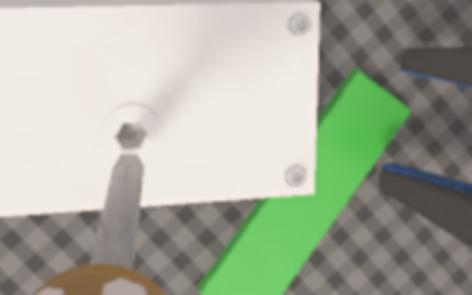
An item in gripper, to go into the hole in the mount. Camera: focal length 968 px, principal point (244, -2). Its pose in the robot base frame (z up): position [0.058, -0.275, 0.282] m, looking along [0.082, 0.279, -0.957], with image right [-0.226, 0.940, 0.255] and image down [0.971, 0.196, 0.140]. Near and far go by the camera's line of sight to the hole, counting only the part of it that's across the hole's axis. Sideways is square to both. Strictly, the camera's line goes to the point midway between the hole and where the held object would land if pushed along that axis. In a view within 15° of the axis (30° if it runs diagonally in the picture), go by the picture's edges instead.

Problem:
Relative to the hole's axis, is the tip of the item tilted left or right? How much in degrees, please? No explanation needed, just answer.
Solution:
Right, 10.3°

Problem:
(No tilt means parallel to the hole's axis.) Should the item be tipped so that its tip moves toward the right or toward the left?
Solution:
Its tip should move toward the left.

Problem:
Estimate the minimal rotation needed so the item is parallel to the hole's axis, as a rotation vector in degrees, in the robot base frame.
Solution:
[-11, -3, 0]

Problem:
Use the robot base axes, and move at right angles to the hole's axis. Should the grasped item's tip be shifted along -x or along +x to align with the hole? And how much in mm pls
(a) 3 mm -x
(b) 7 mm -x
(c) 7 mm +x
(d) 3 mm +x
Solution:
a

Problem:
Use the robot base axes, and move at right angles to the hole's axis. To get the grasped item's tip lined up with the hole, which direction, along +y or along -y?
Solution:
+y

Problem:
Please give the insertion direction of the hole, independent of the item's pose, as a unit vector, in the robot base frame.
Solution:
[0.00, 0.00, -1.00]

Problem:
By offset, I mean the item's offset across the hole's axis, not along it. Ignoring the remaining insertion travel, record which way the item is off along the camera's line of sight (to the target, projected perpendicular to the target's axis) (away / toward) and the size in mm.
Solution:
Away, 1 mm

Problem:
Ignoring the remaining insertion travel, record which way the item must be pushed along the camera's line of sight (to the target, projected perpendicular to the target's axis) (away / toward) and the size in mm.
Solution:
Toward, 1 mm

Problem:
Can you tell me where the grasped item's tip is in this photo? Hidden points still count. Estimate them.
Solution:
(129, 165)

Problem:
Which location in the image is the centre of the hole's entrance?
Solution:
(131, 136)

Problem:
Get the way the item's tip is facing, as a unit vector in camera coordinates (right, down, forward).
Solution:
[-0.06, -0.15, 0.99]

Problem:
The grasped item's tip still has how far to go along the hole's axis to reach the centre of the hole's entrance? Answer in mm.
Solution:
15 mm

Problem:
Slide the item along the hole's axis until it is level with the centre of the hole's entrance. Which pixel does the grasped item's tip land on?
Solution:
(120, 147)

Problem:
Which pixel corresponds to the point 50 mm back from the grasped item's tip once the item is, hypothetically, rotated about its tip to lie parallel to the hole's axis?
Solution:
(167, 249)

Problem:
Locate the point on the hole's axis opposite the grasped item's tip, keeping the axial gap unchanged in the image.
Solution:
(140, 154)

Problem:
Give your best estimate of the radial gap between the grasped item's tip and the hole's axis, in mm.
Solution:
4 mm
